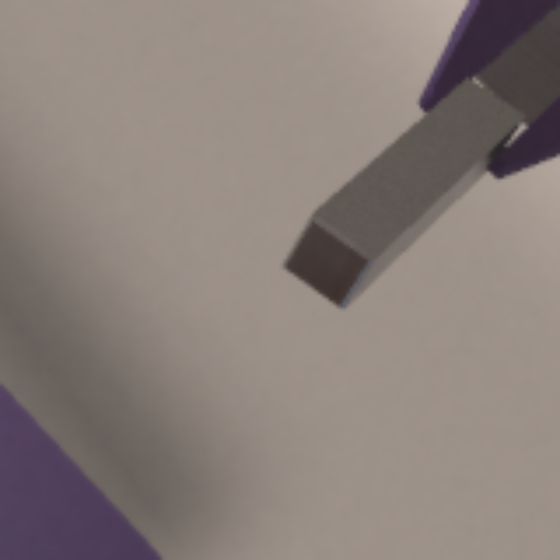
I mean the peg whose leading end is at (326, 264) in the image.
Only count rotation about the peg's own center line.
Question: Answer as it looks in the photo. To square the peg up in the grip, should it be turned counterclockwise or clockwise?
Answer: Clockwise
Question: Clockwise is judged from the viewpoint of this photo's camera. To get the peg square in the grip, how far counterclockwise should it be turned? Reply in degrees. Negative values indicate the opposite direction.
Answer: -11
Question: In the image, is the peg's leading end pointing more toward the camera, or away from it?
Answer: Toward
